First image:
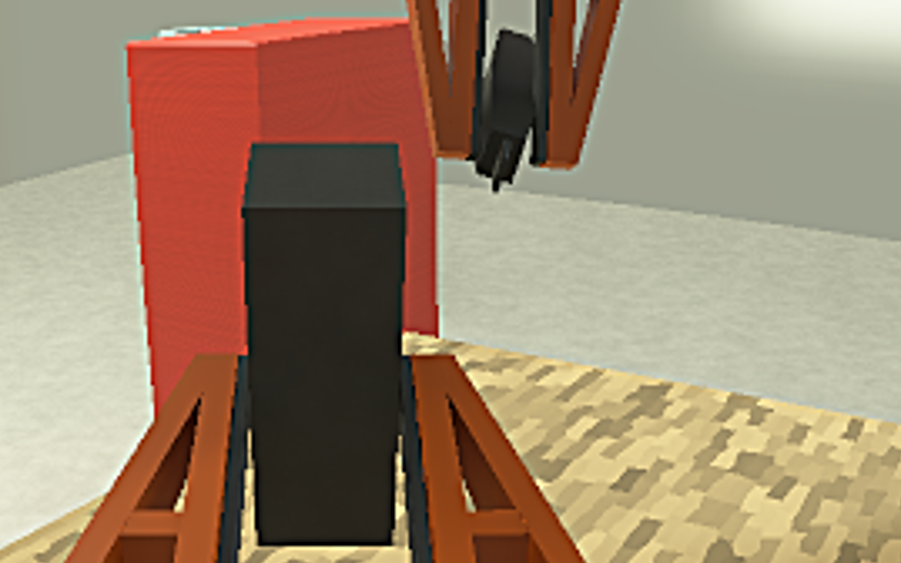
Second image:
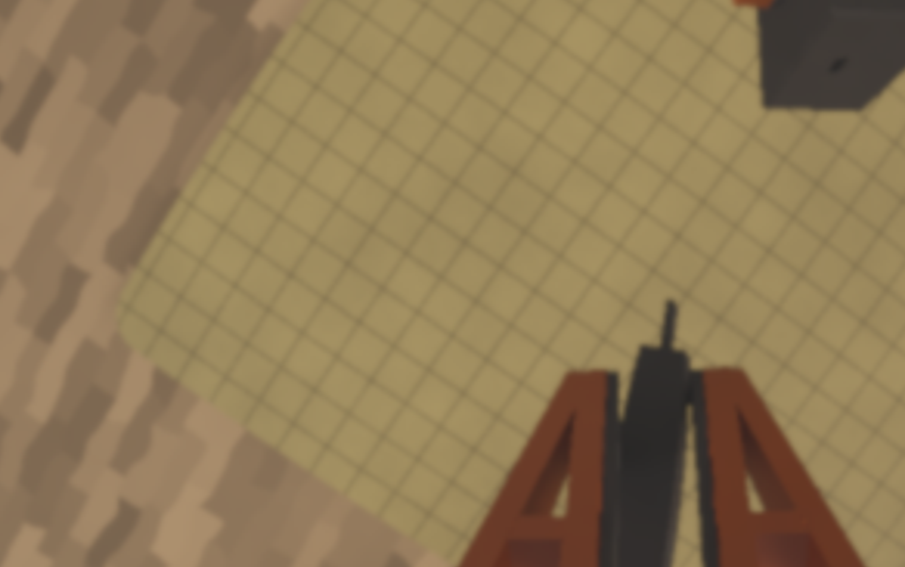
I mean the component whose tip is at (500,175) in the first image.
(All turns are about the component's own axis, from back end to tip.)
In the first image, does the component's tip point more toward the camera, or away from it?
Toward

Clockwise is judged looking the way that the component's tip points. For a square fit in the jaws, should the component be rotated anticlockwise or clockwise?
Clockwise

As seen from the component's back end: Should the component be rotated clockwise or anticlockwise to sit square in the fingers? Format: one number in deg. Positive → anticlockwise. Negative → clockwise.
-7
